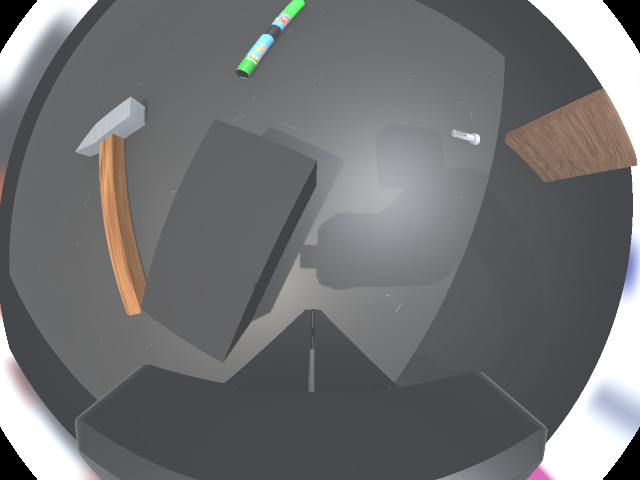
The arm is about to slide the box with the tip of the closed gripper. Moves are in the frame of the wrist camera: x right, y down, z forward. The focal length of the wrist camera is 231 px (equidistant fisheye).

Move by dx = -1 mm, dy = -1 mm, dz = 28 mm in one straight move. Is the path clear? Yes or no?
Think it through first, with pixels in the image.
Path of the gripper's tip: [312, 319] to [313, 305]
Height above the table: 61 mm to 33 mm
Nothing is in the way.
Answer: Yes

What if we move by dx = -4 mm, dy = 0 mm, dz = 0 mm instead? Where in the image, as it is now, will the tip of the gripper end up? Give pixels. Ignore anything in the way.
[306, 319]

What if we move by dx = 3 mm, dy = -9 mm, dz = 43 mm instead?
[317, 291]

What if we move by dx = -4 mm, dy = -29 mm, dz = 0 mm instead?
[306, 274]

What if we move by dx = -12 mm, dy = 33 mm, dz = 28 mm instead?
[299, 346]

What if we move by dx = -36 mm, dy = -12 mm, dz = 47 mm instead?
[270, 285]

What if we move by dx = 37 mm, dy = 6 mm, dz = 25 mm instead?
[362, 315]

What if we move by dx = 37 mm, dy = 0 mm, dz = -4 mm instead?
[372, 319]
